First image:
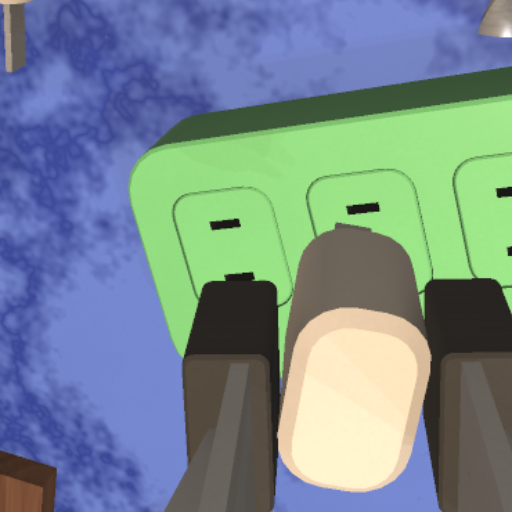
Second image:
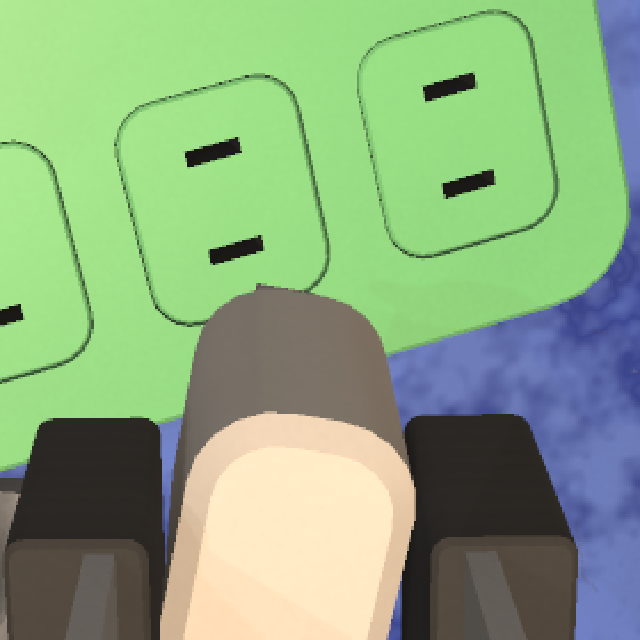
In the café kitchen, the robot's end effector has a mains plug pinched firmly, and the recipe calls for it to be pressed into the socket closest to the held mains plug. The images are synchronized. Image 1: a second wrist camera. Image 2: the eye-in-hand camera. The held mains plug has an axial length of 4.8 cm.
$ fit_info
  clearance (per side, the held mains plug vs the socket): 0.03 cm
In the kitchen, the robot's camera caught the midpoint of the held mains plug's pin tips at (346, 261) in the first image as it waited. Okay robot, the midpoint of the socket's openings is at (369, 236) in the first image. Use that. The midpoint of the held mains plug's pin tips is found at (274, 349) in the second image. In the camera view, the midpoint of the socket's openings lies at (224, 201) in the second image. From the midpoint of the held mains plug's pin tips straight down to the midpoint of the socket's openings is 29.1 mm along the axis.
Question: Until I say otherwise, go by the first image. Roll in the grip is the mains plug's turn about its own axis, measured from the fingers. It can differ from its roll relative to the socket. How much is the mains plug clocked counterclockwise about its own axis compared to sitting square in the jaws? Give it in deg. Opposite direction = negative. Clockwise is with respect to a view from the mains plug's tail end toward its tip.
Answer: -11.0

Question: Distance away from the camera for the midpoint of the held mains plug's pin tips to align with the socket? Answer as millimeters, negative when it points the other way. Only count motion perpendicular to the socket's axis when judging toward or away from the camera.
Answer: 9.1

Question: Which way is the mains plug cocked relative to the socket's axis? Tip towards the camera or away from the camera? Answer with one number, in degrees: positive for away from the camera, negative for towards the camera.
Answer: 8.4

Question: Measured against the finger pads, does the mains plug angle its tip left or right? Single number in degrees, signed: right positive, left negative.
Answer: 0.0

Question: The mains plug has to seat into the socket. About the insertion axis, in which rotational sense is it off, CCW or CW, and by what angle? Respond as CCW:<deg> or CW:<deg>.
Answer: CW:22.6

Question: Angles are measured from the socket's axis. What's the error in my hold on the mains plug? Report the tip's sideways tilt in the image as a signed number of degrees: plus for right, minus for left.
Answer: -10.6°

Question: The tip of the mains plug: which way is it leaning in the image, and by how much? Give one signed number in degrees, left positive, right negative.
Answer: 10.6°
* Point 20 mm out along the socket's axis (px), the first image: (349, 282)
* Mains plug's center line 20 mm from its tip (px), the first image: (348, 312)
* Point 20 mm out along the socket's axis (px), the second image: (264, 242)
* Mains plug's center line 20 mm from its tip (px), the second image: (278, 430)
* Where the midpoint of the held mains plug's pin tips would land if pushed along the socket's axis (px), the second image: (216, 276)
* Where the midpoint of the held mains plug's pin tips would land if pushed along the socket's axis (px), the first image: (375, 195)

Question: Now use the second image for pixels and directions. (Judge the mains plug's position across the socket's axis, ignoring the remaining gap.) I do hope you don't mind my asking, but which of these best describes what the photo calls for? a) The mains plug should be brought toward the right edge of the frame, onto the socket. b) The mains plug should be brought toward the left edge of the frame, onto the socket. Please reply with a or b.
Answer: a

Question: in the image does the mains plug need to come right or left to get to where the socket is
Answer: right
